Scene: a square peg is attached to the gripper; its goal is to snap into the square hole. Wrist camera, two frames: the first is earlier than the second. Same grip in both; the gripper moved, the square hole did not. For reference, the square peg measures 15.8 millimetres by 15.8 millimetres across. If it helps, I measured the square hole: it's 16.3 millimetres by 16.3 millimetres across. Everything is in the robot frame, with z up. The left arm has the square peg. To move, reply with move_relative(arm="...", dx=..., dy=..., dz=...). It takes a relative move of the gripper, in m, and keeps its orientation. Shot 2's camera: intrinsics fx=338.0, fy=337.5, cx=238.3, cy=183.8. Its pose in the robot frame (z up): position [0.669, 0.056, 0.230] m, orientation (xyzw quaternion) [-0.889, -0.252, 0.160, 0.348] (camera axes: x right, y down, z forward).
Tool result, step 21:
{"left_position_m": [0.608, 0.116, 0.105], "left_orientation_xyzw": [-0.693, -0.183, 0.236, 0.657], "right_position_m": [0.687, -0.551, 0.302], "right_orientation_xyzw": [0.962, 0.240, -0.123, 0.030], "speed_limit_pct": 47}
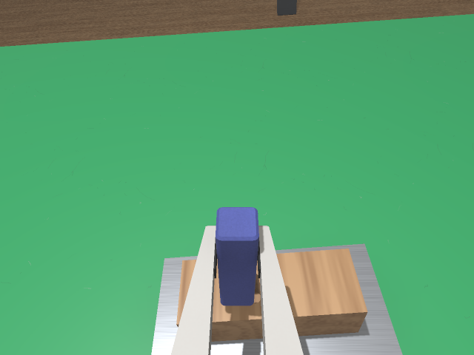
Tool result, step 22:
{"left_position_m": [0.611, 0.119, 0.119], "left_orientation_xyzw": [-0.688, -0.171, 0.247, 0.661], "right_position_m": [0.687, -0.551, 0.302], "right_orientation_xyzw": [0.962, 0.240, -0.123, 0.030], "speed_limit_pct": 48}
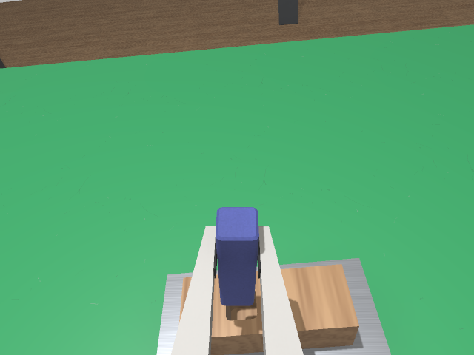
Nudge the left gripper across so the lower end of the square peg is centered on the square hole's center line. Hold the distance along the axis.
move_relative(arm="left", dx=-0.002, dy=0.002, dz=0.000)
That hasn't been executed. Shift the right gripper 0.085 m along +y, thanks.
move_relative(arm="right", dx=0.000, dy=0.085, dz=0.000)
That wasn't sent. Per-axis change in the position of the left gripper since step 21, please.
[0.003, 0.003, 0.014]
